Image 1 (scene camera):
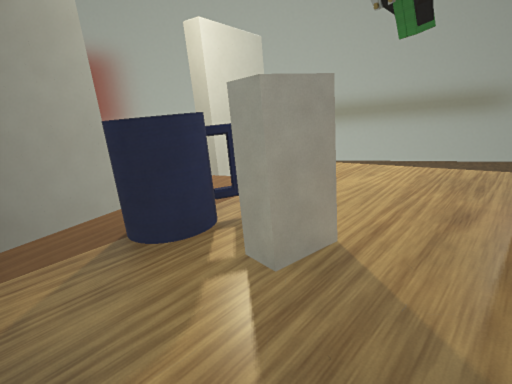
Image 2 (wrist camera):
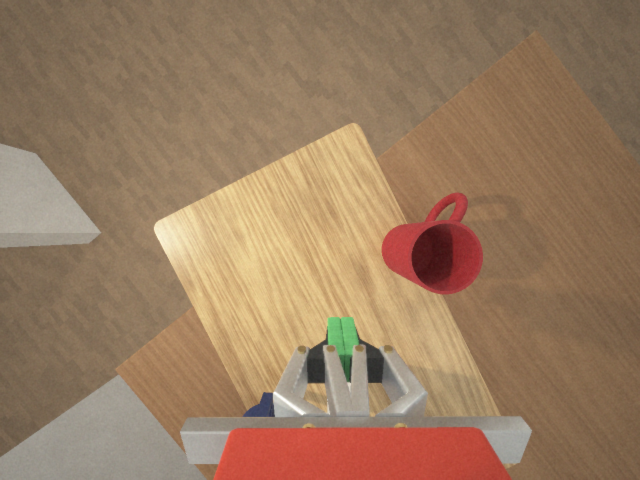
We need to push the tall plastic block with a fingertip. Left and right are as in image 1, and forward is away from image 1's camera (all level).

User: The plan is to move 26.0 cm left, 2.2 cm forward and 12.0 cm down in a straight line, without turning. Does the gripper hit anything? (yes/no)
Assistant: yes
